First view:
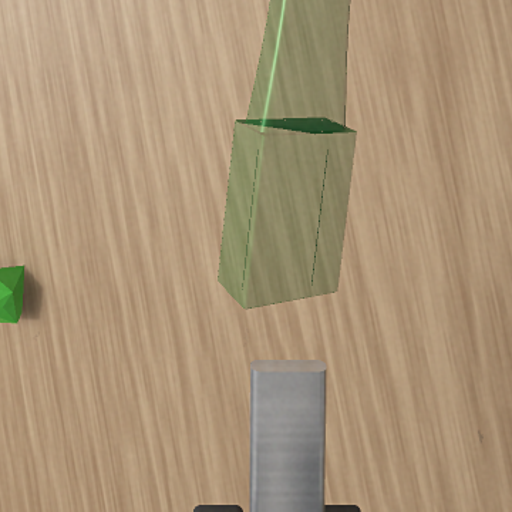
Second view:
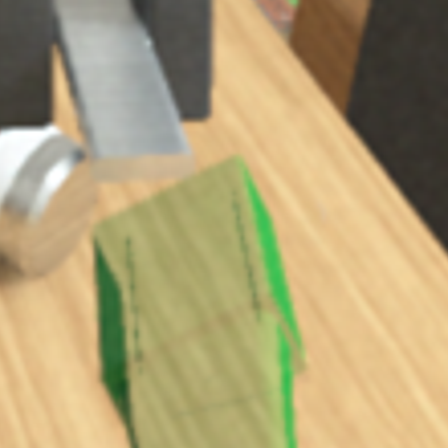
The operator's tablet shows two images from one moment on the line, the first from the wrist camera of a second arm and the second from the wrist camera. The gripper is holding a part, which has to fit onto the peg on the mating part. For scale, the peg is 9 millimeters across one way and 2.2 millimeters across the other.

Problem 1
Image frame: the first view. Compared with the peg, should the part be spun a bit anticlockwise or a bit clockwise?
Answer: clockwise

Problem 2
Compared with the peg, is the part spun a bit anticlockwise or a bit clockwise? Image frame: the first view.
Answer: anticlockwise

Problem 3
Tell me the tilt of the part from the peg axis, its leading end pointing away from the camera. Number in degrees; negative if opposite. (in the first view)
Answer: -1

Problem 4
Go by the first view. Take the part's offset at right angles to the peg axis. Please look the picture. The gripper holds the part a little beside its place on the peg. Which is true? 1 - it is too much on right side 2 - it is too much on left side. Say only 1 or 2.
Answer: 2

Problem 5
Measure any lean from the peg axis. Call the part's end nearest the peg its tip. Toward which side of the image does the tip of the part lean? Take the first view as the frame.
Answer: Left

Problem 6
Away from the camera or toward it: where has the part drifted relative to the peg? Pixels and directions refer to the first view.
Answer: Toward it

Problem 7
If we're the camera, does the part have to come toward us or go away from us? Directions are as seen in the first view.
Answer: away from us

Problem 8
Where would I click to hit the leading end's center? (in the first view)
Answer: (277, 287)

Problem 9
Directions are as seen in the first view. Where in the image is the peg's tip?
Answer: (288, 365)

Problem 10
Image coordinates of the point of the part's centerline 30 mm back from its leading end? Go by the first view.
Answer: (307, 31)

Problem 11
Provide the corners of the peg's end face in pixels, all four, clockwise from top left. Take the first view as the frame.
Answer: (249, 359), (323, 359), (327, 371), (251, 371)

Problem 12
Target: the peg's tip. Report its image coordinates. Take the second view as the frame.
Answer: (143, 168)

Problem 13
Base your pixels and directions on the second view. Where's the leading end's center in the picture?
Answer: (181, 221)

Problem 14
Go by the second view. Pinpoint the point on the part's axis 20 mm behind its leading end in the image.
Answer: (205, 381)

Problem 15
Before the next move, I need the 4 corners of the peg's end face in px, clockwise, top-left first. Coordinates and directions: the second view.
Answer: (90, 158), (195, 152), (195, 178), (90, 184)

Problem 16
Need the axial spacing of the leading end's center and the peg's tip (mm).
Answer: 10 mm

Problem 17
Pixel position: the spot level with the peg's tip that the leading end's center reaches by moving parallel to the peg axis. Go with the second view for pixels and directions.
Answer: (160, 159)

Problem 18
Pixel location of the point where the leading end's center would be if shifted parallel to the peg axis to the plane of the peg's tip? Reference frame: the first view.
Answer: (276, 369)
